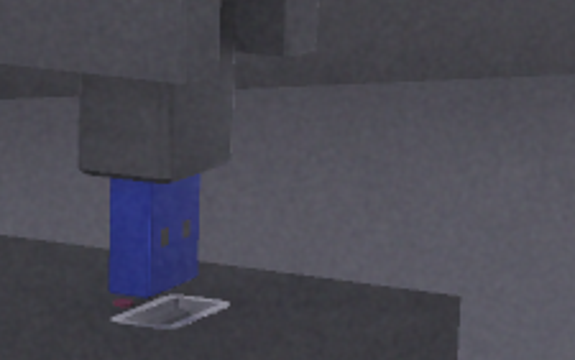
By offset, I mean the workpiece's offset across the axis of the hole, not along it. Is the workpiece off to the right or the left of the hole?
It's off to the left.
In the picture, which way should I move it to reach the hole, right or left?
right
